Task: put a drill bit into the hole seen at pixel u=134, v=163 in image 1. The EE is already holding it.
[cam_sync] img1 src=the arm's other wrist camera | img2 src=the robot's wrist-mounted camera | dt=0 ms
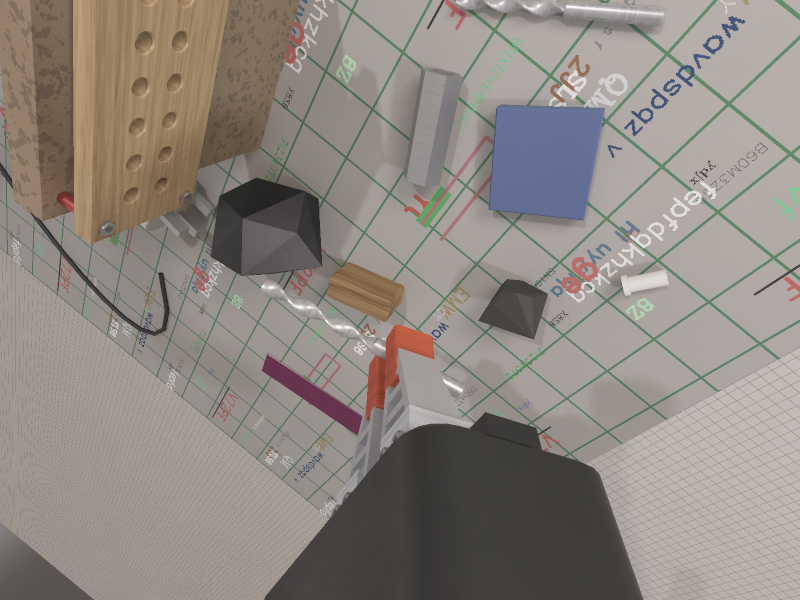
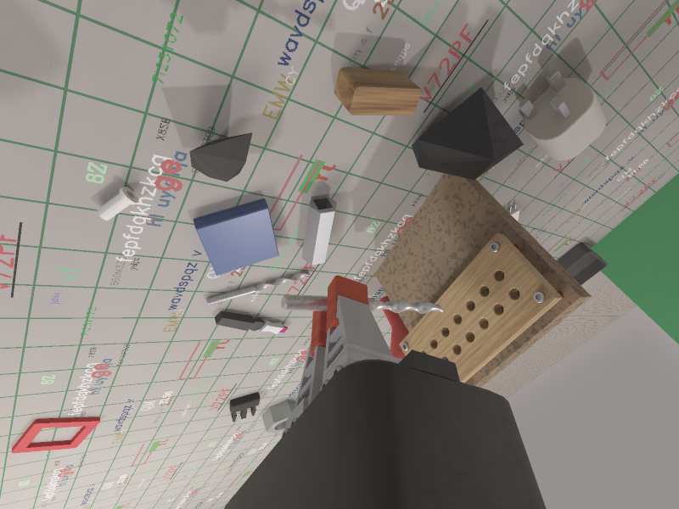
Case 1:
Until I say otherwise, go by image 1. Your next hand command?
Swing the drill bit's rear end 7° toward the bottom of the picture and 4° nearer to the camera, pivoting on its leading end. Move the drill bit 8.8 mm toward the top of the picture and 4.7 mm nearer to the camera. Then push it straight in.
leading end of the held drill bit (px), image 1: [264, 285]
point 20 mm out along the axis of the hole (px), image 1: [180, 195]
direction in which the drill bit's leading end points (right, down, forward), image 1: [-0.88, -0.48, -0.02]
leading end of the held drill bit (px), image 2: [438, 308]
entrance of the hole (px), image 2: [498, 309]
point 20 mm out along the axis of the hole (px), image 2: [476, 311]
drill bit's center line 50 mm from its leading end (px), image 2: [345, 304]
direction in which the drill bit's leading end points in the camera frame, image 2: [0.88, 0.09, 0.47]
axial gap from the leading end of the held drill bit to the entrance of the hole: 60.3 mm
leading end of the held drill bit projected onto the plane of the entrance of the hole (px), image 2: [512, 302]
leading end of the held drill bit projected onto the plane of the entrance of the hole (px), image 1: [126, 188]

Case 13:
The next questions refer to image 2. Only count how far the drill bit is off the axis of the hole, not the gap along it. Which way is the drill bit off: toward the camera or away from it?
Toward the camera, 9.5 mm.

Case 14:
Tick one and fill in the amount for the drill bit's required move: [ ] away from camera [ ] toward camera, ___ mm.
Away from camera, 9.5 mm

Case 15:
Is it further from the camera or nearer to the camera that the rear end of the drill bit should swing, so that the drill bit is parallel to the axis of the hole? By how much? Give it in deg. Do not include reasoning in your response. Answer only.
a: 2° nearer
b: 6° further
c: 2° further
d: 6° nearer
d

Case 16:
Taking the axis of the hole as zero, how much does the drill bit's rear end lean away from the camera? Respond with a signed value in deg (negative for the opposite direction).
6
